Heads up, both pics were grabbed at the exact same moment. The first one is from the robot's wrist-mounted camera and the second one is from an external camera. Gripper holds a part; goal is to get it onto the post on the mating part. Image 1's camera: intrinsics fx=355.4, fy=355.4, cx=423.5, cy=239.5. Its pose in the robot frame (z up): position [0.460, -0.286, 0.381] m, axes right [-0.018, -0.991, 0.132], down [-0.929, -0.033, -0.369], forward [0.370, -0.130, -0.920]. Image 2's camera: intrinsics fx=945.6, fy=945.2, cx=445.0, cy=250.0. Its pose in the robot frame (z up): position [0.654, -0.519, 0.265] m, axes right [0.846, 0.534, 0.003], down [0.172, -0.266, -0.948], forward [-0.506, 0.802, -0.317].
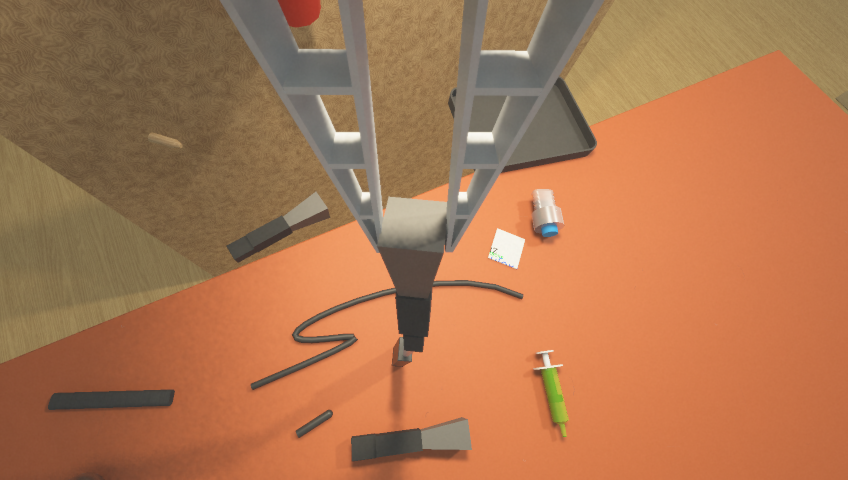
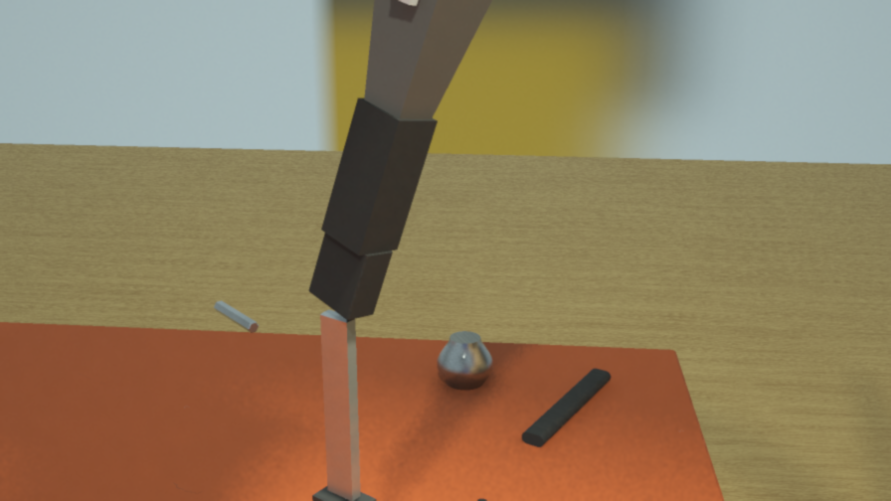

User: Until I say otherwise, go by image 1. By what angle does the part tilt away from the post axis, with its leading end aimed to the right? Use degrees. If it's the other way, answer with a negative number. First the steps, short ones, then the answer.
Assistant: Leading end at [415, 337]
50 mm back along its center line: [415, 296]
If it were straight, that would be at [426, 324]
The difference has a component of 11.2 px to the left
At about 2.03 px/mm, that's 11.2 / 2.03 = 5.5 mm
Its back end leans asin(5.5 / 50) = 6° that way, so its leading end points to the right
Final answer: 6

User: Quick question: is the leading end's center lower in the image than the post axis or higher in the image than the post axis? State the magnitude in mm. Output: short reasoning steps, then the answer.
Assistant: Leading end at [415, 337], post at [414, 340]
Gap along the axis ≈ 4.0 mm
Pushed straight on, it lands at [414, 337]
Its miss has a component of 2.4 px toward the top of the picture
Scale that way ≈ 1.67 px/mm
Offset = 2.4 / 1.67 = 1.4 mm
Final answer: 1.4 mm higher

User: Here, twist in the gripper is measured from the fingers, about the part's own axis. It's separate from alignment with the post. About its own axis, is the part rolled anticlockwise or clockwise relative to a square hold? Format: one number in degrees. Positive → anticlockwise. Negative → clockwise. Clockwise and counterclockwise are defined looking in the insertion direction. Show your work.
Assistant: Across its leading end, its midline runs from [406, 335] to [424, 338]
Square in the fingers, that would run from [405, 337] to [424, 336]
So it's rolled about 8° clockwise
Final answer: -8

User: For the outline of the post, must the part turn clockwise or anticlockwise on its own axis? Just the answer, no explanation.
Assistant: anticlockwise

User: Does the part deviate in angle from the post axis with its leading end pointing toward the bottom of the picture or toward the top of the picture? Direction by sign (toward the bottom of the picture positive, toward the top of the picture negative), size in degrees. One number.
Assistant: 16

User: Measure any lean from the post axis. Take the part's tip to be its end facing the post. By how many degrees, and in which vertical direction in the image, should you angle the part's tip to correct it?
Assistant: 16° up
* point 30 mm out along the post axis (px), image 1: [420, 334]
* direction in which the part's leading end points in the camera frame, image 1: [-0.02, 0.62, 0.79]
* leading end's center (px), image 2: [340, 303]
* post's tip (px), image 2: [337, 314]
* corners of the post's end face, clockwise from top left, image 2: [324, 311], [329, 309], [351, 316], [346, 318]
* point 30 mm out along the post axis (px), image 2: [334, 219]
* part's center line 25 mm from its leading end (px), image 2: [362, 229]
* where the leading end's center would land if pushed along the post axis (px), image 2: [341, 315]

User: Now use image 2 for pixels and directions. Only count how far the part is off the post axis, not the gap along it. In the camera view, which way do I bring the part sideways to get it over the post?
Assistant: To the left

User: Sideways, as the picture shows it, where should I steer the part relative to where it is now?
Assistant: Further left
